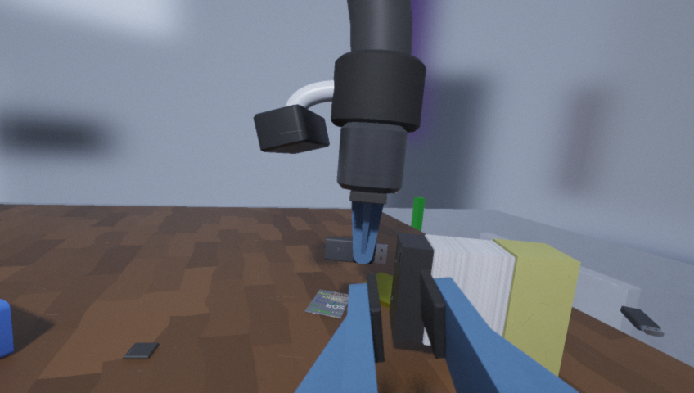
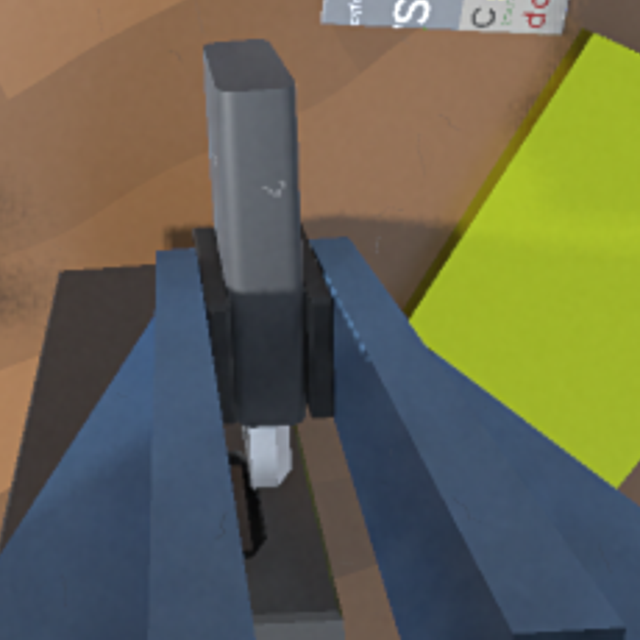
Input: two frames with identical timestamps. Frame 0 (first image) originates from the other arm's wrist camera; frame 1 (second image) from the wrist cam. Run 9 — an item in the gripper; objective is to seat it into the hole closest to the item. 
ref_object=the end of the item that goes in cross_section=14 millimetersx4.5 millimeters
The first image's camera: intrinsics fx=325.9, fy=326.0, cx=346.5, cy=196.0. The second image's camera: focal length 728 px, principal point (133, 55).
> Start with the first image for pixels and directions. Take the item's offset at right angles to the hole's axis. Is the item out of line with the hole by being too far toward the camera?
No
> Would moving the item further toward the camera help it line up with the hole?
Yes
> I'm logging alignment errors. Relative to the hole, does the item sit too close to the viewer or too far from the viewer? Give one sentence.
It sits too far from the viewer.
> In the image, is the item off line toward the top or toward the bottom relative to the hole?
Toward the bottom
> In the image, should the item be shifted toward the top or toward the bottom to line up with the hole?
Toward the top
